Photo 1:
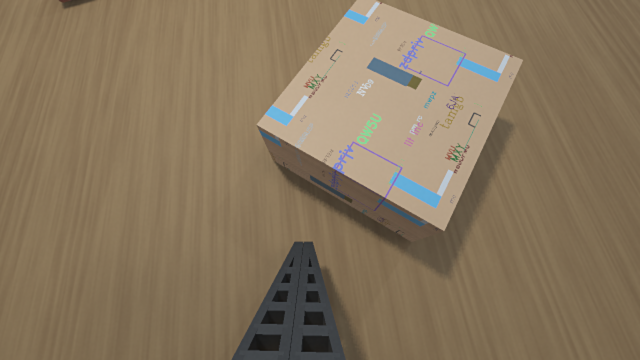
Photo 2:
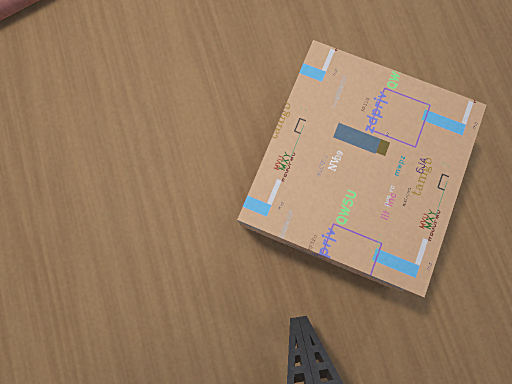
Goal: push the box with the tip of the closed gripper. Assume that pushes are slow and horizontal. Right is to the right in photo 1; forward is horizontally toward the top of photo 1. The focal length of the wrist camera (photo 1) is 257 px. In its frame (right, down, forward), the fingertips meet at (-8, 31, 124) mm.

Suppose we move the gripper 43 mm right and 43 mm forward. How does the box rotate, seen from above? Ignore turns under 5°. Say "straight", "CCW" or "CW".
CCW

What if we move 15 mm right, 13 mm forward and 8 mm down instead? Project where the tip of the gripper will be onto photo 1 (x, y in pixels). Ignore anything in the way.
(334, 221)

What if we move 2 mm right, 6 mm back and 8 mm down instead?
(309, 259)

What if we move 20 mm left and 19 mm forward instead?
(265, 207)

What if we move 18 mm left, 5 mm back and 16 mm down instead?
(272, 257)
